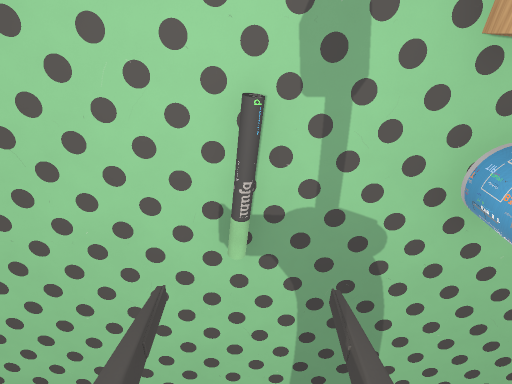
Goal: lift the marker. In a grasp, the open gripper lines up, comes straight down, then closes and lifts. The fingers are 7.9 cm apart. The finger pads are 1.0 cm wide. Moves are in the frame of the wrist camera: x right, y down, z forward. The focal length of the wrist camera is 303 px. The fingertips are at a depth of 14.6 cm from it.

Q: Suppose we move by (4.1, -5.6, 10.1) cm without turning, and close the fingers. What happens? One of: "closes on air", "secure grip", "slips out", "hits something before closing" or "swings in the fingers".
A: hits something before closing

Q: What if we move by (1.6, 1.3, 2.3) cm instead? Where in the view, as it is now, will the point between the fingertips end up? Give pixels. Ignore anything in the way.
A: (278, 303)

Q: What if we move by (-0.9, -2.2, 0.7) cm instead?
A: (231, 246)

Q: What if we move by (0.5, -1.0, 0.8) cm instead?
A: (258, 267)

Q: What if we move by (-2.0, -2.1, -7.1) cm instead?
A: (159, 305)

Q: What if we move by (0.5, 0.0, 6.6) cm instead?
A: (258, 261)

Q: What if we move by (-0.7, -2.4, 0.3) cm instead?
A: (235, 243)

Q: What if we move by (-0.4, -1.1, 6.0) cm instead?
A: (245, 247)
